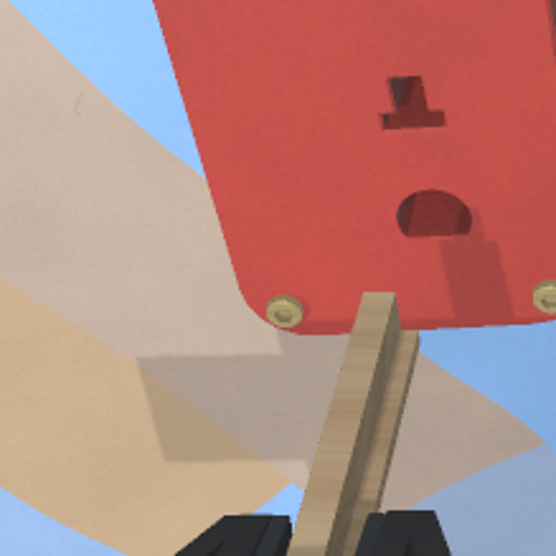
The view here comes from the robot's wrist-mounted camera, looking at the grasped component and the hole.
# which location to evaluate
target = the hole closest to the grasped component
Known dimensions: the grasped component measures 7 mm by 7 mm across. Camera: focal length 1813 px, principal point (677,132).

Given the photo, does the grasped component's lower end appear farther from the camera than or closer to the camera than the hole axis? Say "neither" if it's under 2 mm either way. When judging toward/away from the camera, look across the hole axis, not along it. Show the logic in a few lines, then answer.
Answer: Tip at (383,317), hole at (410,104)
Gap along the axis ≈ 37.0 mm
Pushed straight in, it lands at (428,111)
Its miss has a component of 2.5 px farther from the camera
Scale that way ≈ 6.67 px/mm
Offset = 2.5 / 6.67 = 0.4 mm
So: neither

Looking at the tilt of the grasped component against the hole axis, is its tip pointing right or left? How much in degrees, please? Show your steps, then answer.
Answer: Tip at (383,317)
30 mm back along its center line: (323,538)
If it were straight, that would be at (335,539)
The difference has a component of 12.3 px left
At about 11.11 px/mm, that's 12.3 / 11.11 = 1.1 mm
Its tail end leans asin(1.1 / 30) = 2° that way, so its tip points right
So: right, 2°

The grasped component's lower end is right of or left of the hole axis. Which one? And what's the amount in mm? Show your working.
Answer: Tip at (383,317), hole at (410,104)
Gap along the axis ≈ 37.0 mm
Pushed straight in, it lands at (428,111)
Its miss has a component of 19.2 px right
Scale that way ≈ 8.38 px/mm
Offset = 19.2 / 8.38 = 2.3 mm
So: right, 2.3 mm

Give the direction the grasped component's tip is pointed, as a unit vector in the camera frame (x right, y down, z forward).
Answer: [0.05, -0.59, 0.81]
